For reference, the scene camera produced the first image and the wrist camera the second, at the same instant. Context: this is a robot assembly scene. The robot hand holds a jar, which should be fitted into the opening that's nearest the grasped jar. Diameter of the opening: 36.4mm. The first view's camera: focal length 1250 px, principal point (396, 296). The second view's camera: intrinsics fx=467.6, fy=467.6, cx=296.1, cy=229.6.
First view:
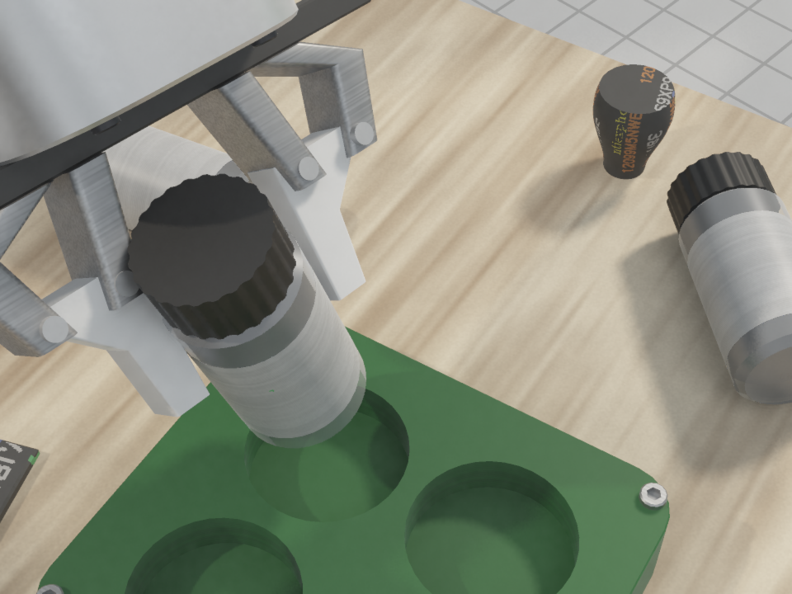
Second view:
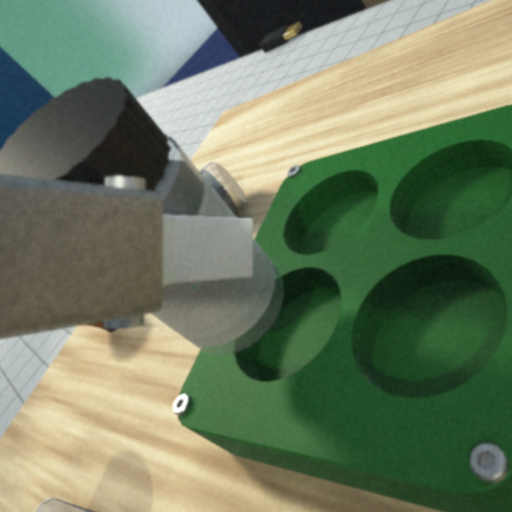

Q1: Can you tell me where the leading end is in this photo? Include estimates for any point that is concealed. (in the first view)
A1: (304, 390)
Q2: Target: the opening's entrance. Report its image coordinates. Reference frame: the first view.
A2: (326, 449)
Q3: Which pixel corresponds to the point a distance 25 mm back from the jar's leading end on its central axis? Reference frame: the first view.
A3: (267, 336)
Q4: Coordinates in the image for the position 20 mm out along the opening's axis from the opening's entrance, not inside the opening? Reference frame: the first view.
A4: (320, 396)
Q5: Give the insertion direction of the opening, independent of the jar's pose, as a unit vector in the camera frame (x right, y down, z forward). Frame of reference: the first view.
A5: [0.02, 0.64, 0.77]
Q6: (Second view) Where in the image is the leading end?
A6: (237, 305)
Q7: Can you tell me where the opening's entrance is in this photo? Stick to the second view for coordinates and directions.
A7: (285, 320)
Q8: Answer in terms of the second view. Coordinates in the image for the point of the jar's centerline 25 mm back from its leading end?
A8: (183, 253)
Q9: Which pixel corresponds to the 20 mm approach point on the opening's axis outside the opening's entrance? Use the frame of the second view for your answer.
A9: (240, 279)
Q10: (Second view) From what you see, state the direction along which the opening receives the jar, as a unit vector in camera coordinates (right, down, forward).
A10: [0.56, 0.63, 0.54]
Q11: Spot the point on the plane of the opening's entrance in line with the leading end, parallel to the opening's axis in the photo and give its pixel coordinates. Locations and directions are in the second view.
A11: (274, 337)
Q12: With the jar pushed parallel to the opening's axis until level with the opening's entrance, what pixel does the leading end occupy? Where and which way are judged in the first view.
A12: (310, 433)
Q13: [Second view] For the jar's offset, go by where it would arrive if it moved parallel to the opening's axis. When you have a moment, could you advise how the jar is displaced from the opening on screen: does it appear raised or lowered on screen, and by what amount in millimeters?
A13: Lowered, 5.6 mm
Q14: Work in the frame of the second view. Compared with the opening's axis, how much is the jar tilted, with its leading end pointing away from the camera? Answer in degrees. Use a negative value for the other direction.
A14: 15
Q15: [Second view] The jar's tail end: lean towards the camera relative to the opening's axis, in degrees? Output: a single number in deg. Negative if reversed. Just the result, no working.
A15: 15
